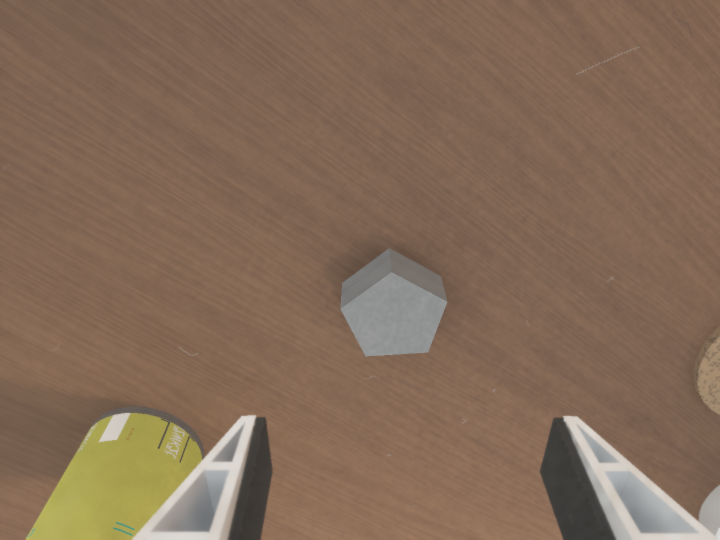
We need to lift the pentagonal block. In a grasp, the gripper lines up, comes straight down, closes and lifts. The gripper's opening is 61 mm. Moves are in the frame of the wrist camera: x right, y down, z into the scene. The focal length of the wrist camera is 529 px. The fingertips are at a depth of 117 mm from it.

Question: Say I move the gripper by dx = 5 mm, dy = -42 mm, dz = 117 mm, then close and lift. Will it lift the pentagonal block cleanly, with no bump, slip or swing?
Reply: No

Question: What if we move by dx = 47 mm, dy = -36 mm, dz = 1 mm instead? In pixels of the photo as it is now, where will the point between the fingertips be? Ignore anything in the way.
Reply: [615, 282]

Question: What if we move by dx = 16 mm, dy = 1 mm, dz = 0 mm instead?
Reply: [481, 449]

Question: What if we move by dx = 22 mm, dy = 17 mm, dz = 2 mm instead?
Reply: [505, 515]

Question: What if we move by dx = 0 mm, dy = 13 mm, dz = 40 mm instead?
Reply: [395, 444]

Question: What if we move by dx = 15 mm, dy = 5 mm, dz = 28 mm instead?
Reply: [451, 427]

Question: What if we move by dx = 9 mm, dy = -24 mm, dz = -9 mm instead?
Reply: [456, 339]
